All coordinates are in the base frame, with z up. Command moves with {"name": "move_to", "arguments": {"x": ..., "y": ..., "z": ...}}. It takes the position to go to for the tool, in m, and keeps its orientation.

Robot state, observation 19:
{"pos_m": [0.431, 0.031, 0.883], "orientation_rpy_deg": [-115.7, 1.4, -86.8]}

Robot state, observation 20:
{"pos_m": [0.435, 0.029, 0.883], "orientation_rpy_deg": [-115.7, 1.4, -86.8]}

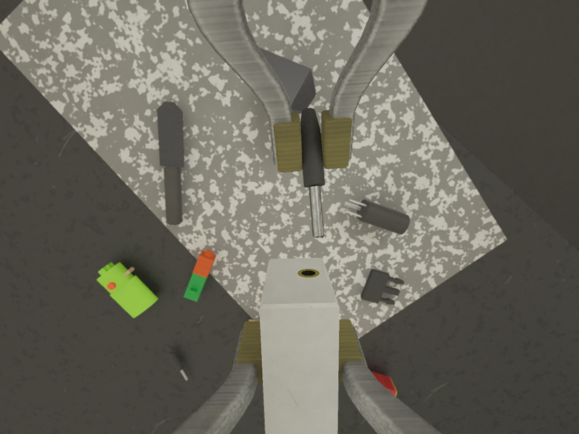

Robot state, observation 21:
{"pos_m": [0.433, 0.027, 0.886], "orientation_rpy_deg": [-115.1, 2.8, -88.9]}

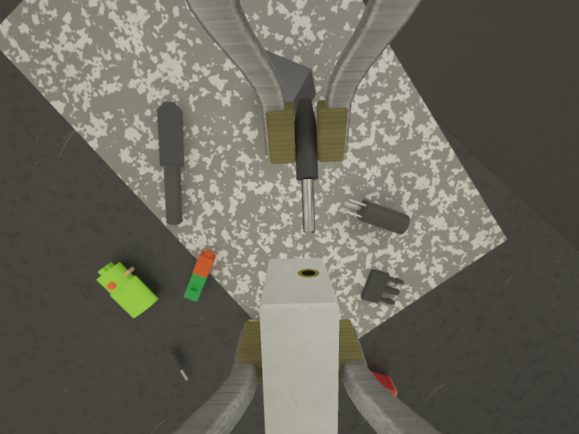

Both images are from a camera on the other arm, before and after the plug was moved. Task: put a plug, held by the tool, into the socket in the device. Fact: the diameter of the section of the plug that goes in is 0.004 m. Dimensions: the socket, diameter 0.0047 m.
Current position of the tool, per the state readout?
[0.433, 0.027, 0.886]
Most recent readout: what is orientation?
[-115.1, 2.8, -88.9]
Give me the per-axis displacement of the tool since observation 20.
[-0.002, -0.002, 0.003]
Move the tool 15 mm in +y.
{"name": "move_to", "arguments": {"x": 0.433, "y": 0.042, "z": 0.886}}
